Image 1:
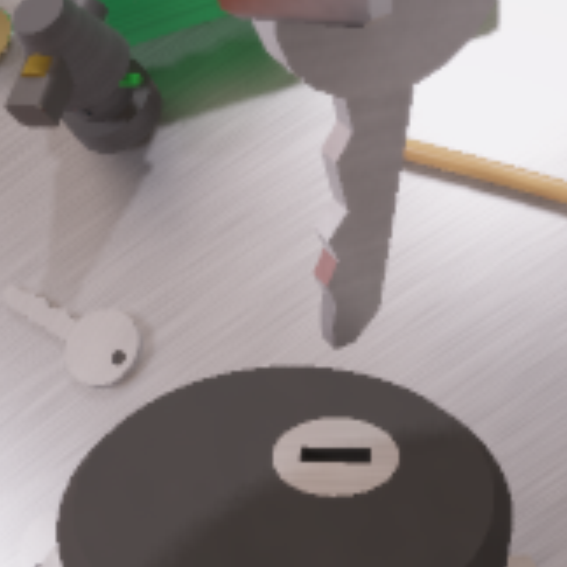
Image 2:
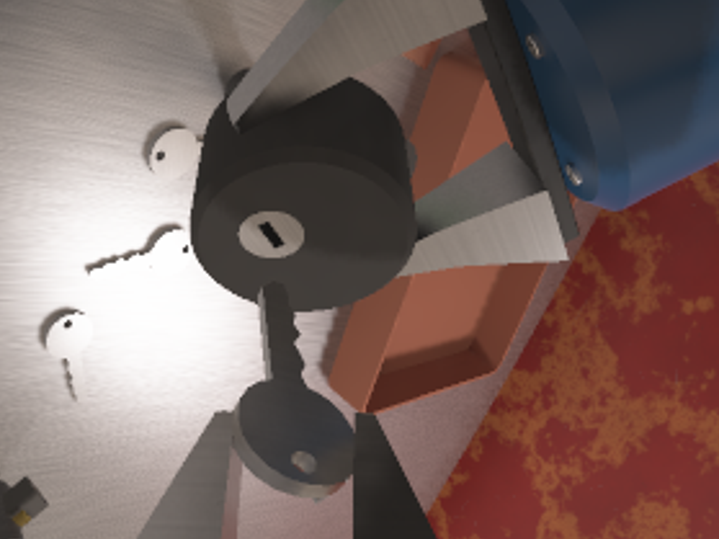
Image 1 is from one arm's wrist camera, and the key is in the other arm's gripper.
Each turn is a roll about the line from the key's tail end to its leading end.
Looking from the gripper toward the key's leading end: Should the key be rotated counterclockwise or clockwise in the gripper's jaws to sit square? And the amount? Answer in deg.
29° counterclockwise
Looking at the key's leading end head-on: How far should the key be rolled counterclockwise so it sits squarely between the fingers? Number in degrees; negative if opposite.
-29
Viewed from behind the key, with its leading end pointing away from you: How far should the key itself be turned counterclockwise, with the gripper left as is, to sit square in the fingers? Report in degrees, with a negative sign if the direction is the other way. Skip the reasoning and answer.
29
